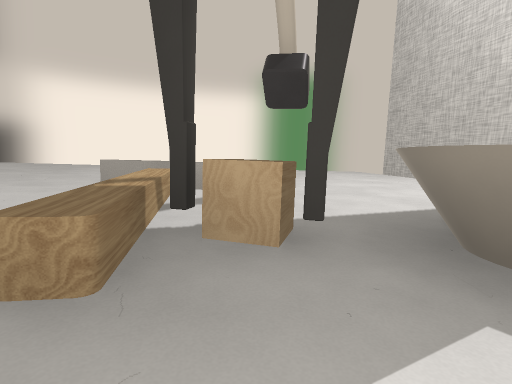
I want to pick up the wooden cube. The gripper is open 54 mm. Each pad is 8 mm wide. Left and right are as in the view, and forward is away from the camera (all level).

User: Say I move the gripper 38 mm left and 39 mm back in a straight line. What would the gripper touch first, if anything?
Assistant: The hammer
